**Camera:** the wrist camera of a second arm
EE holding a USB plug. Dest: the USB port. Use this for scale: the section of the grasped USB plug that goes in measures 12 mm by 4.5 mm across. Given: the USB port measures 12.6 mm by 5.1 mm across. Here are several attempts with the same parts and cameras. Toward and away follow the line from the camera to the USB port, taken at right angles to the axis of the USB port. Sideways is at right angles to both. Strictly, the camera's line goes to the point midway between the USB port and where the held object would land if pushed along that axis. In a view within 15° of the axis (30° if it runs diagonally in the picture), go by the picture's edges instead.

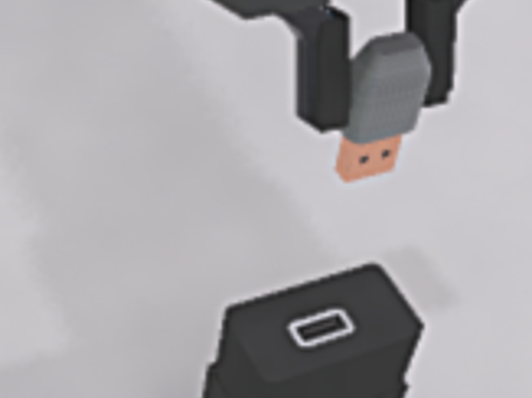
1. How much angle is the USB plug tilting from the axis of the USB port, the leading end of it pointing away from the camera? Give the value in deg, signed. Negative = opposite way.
0
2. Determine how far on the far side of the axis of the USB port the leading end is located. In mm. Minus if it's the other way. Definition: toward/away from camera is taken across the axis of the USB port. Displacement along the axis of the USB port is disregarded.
0
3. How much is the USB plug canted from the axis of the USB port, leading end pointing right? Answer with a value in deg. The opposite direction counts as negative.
0
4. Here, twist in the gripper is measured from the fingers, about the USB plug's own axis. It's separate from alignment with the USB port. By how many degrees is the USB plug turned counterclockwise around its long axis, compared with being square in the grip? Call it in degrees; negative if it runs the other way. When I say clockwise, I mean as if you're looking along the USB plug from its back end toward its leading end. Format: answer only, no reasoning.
0
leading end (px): [363, 170]
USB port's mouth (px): [321, 327]

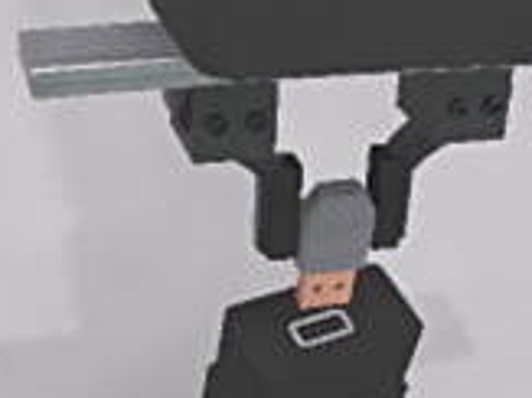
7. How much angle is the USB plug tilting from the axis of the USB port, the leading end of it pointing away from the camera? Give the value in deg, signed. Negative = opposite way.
-5
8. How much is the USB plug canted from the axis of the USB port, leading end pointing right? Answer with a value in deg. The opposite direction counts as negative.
4
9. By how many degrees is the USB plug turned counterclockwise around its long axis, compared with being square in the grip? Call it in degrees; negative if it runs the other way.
0
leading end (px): [322, 299]
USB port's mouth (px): [321, 327]

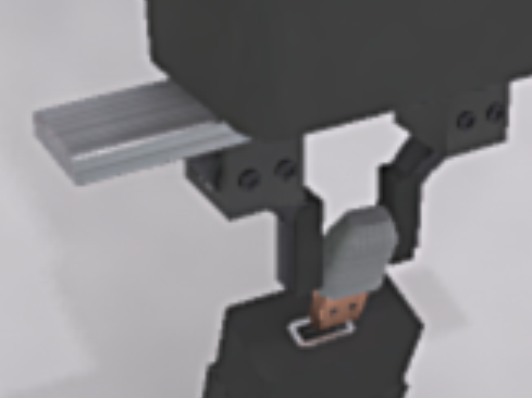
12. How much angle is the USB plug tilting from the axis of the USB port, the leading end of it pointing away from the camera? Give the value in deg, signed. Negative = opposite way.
-5
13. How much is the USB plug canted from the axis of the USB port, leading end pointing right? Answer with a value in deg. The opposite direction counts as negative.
-3
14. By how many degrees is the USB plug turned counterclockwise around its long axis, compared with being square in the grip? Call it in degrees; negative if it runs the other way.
0
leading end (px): [332, 318]
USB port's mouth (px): [321, 327]

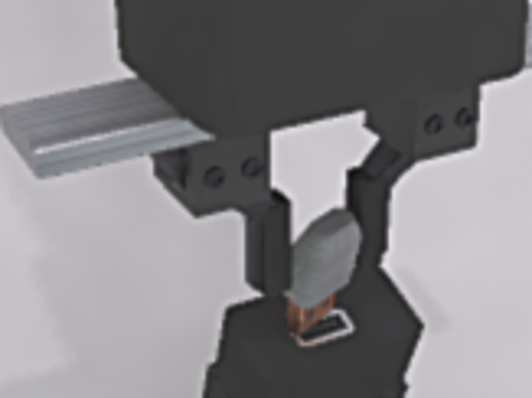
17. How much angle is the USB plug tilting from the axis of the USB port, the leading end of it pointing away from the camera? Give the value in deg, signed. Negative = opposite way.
0
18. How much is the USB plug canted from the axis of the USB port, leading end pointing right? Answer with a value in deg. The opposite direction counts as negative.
0
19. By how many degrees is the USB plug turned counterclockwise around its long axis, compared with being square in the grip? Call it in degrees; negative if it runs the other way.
18
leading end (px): [307, 318]
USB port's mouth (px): [321, 327]
